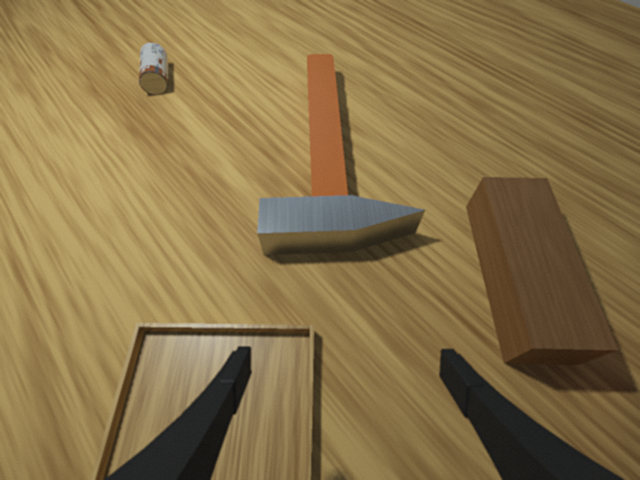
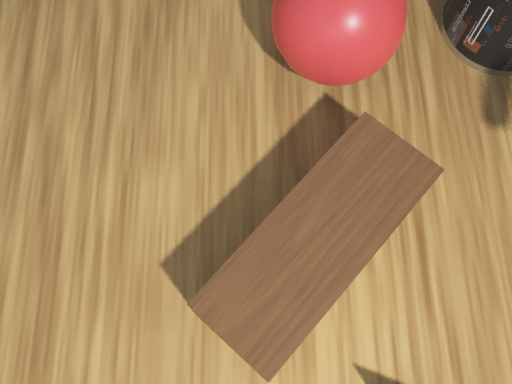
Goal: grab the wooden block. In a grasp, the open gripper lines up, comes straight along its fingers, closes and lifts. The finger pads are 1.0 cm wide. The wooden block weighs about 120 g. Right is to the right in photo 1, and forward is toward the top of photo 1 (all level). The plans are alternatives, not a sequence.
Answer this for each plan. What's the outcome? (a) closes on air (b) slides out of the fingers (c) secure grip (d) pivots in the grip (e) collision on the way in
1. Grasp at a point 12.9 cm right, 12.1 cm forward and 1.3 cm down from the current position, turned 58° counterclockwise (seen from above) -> a
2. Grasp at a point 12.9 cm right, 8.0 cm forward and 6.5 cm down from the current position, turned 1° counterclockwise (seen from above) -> c
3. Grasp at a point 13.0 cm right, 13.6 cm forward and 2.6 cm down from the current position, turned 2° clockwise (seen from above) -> a
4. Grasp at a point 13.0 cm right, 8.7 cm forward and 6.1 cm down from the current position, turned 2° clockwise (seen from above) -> c
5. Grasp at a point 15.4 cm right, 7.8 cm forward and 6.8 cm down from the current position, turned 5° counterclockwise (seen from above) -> e
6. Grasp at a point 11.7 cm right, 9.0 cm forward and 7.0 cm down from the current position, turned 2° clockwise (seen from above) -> c
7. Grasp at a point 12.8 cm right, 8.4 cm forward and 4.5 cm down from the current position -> c
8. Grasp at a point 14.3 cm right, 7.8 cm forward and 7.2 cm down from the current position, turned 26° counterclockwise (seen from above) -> e
